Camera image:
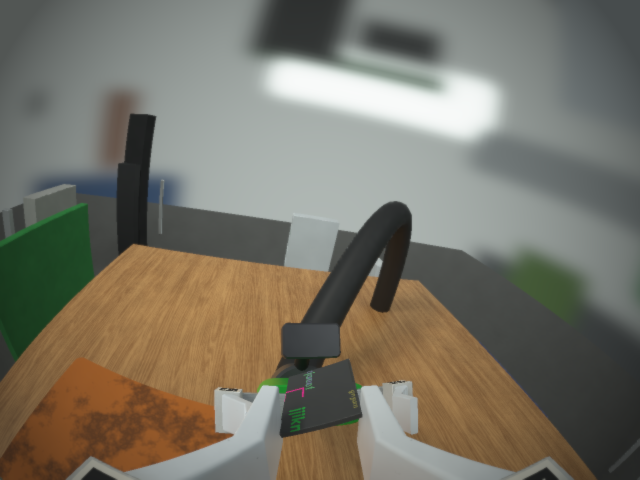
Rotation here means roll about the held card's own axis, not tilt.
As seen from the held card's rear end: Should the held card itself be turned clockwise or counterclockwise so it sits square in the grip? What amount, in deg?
clockwise, 20°
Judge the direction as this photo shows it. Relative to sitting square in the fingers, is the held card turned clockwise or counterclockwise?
counterclockwise
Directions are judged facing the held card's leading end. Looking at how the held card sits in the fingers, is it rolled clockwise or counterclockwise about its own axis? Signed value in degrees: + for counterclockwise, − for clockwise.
-20
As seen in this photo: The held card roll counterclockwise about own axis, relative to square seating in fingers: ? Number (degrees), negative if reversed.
20
